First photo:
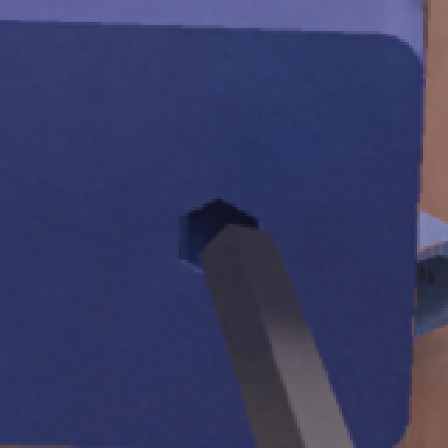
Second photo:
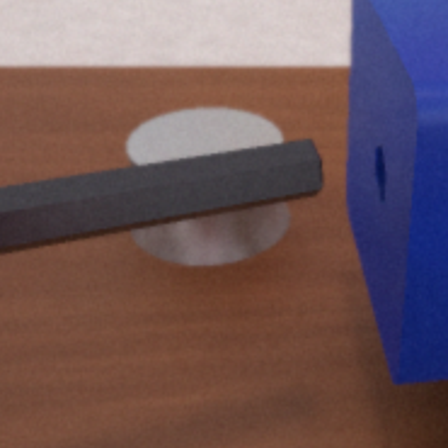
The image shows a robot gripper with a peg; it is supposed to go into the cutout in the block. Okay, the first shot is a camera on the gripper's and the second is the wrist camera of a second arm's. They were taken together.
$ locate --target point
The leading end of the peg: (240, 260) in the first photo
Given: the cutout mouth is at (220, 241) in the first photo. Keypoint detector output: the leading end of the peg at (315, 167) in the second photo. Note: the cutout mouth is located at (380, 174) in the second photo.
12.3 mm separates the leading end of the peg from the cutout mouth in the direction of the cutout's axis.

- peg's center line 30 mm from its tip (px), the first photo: (287, 397)
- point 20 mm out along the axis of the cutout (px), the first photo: (207, 323)
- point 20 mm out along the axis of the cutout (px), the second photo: (269, 179)
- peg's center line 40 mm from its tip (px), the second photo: (68, 209)
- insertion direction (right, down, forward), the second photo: [0.98, -0.05, 0.21]
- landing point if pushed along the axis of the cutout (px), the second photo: (384, 164)
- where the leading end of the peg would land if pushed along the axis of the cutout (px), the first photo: (247, 212)

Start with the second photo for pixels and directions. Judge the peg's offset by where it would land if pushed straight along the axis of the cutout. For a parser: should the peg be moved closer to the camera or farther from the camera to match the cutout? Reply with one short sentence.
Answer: It should be moved farther from the camera.

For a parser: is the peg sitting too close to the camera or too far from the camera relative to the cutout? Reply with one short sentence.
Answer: It is too close to the camera.

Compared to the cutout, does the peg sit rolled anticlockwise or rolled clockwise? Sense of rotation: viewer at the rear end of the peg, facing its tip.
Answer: anticlockwise

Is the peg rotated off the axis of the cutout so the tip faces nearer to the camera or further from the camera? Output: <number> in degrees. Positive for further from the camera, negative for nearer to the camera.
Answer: 11

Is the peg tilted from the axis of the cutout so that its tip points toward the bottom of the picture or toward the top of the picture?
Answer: up

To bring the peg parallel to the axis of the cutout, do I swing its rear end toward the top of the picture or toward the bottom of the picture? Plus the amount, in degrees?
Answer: up, 7 degrees
